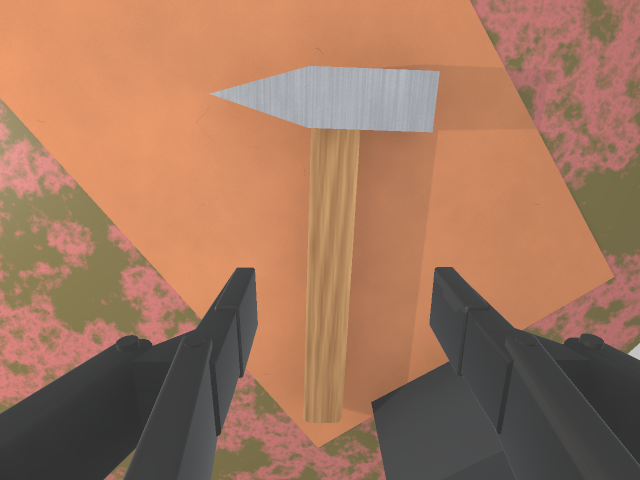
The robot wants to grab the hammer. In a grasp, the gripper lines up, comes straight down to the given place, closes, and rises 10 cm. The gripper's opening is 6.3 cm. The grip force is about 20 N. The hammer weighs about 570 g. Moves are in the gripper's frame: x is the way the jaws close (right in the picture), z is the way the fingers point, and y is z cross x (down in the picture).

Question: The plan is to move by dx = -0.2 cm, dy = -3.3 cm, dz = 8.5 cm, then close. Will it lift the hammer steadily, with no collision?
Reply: Yes.
